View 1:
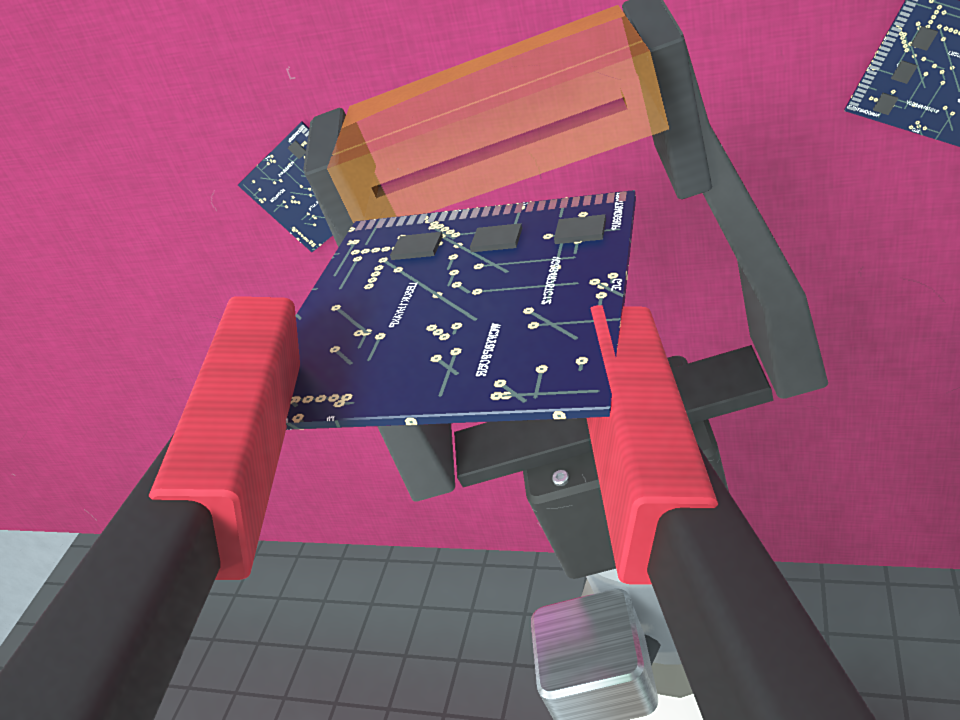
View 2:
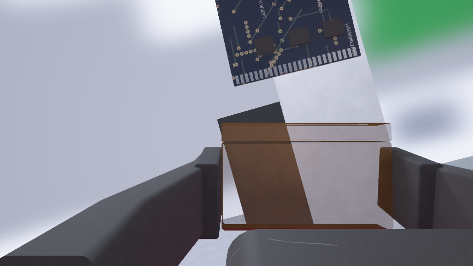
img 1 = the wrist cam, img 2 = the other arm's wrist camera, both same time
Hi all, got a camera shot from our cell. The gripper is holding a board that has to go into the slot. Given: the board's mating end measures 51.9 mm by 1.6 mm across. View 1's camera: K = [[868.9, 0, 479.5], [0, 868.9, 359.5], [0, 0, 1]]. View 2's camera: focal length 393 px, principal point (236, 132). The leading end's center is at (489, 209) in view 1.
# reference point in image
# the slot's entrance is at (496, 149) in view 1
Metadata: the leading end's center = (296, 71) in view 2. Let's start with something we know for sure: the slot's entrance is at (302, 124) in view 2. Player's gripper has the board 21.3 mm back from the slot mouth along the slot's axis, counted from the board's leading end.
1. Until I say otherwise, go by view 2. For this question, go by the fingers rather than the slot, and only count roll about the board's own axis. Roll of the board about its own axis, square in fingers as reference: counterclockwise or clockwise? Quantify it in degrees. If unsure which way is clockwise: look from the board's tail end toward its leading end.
15 deg counterclockwise
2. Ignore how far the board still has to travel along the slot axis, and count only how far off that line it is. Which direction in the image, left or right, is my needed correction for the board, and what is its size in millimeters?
Right, 2.4 mm
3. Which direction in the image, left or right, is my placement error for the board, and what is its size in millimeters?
Left, 2.4 mm
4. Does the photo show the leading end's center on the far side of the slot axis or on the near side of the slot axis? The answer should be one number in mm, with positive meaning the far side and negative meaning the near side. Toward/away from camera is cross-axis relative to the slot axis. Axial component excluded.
-3.1
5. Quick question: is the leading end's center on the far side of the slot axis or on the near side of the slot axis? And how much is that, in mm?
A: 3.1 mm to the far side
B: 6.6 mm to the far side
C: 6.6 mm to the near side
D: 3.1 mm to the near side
D
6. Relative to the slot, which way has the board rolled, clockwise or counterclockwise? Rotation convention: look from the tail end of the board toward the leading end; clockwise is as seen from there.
Clockwise
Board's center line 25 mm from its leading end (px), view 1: (460, 284)
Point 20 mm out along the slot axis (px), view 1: (499, 188)
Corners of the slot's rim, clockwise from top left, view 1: (371, 187), (624, 96), (627, 109), (376, 198)
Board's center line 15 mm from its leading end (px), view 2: (288, 35)
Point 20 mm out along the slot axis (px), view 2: (302, 76)
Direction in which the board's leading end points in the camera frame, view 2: [0.22, 0.97, -0.05]
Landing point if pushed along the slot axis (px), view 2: (296, 124)
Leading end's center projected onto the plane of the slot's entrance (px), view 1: (487, 166)
